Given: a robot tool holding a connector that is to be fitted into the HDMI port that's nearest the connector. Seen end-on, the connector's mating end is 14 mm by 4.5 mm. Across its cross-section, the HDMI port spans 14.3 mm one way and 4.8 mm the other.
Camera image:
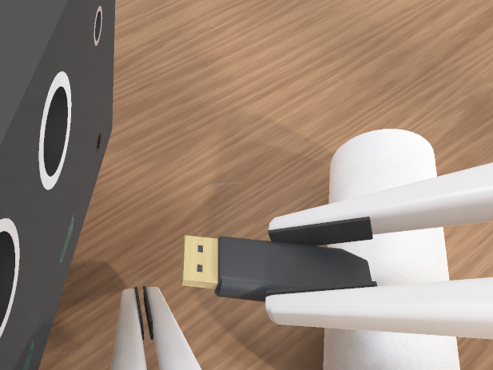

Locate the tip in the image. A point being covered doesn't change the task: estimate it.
(181, 261)
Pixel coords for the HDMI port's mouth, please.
(67, 240)
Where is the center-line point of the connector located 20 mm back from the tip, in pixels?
(260, 270)
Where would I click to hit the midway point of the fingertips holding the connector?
(270, 269)
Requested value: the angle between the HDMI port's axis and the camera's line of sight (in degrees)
79
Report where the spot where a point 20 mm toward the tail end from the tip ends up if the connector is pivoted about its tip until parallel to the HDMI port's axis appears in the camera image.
(260, 276)
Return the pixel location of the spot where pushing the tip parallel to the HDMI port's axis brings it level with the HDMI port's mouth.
(67, 240)
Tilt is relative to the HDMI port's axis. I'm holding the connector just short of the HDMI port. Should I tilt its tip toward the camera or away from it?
Away from the camera.
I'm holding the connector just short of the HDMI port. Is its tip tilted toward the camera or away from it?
Toward the camera.
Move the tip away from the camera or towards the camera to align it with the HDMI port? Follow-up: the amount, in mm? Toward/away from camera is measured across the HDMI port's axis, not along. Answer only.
0.1 mm towards
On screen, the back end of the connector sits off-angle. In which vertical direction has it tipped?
Up
